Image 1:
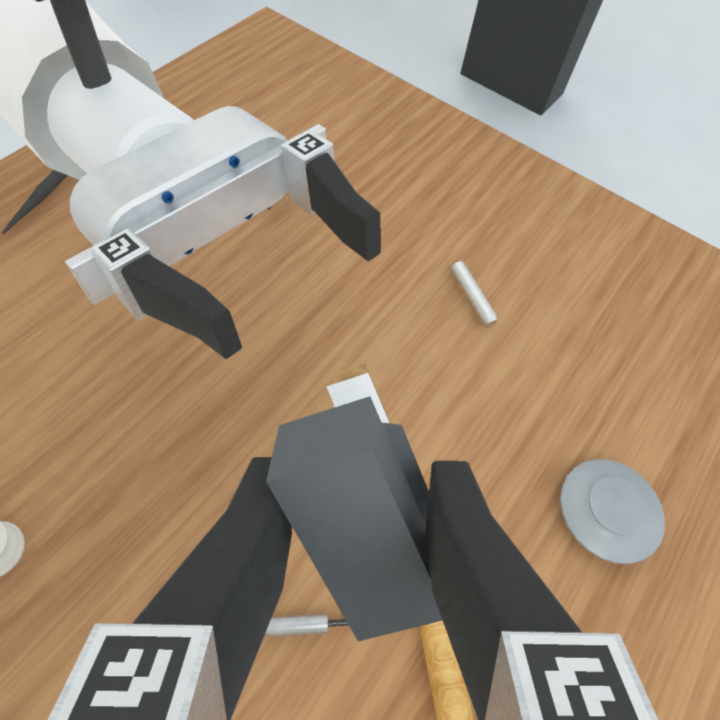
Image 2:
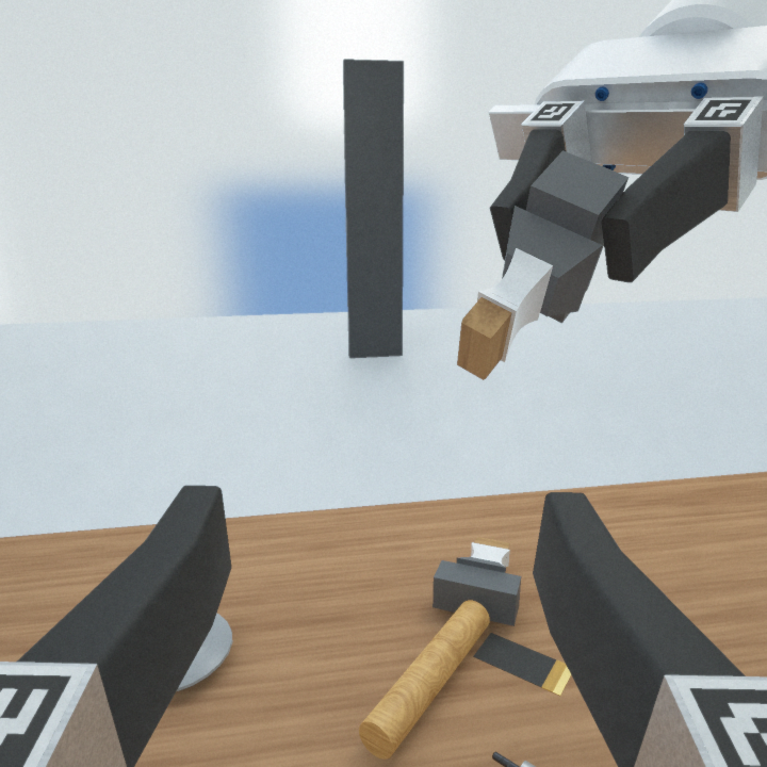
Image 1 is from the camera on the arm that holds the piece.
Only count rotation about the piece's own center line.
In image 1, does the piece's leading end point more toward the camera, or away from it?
Away
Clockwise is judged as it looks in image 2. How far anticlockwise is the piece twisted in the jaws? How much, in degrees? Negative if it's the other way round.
-21.5
